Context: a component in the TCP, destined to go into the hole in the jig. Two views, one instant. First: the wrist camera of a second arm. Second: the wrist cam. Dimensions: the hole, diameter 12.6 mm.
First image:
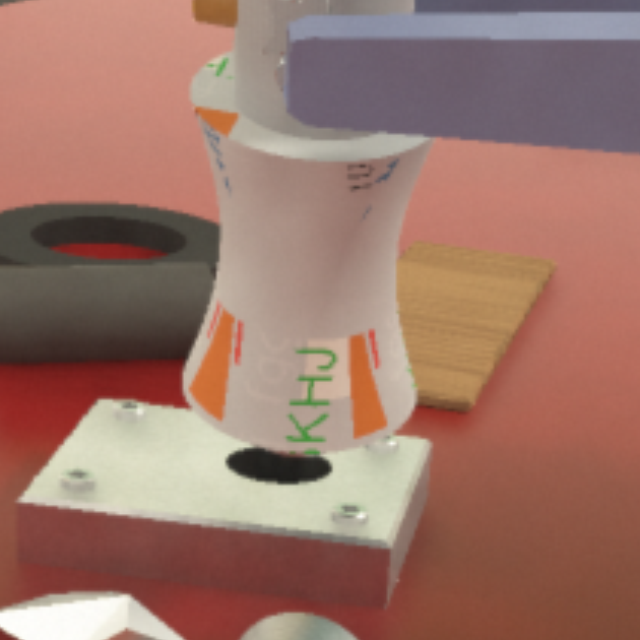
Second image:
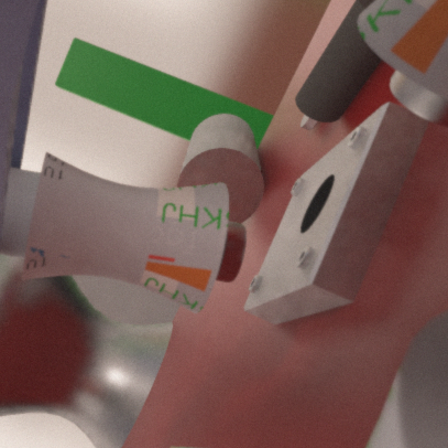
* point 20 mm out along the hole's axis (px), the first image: (288, 298)
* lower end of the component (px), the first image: (297, 428)
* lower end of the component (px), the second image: (236, 253)

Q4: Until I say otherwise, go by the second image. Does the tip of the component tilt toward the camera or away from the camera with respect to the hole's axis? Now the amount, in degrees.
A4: 7.1° away

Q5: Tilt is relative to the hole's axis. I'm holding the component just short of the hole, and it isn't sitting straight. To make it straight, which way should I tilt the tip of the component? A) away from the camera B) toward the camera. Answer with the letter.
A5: B
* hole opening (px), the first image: (279, 464)
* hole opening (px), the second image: (316, 204)
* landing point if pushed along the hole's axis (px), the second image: (291, 277)

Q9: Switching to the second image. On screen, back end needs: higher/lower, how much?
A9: Higher, 12.7°

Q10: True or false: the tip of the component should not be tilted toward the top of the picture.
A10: True
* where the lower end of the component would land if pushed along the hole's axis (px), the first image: (291, 520)
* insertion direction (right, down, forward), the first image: [-0.09, 0.89, 0.45]

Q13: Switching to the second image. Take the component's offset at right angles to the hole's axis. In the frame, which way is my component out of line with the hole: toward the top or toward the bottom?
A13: bottom

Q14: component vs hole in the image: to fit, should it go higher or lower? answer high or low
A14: high
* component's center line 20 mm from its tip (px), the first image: (307, 267)
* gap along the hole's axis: 10.8 mm
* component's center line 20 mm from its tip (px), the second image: (131, 234)
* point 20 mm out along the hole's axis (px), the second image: (220, 164)

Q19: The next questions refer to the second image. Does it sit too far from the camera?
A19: No.

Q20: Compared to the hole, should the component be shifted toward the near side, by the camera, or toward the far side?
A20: Toward the far side, 9.8 mm.
